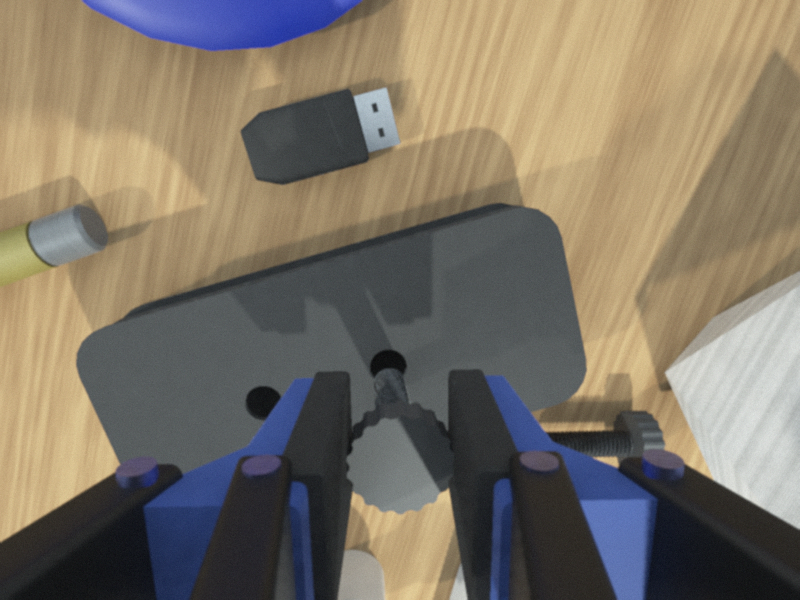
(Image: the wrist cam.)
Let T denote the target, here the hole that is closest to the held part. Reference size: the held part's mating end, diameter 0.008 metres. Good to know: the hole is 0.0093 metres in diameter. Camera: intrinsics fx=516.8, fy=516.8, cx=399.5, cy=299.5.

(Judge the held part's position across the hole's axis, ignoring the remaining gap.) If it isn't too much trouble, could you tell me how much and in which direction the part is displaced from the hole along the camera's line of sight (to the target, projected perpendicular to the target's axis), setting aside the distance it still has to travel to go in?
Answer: 3 mm away from the camera
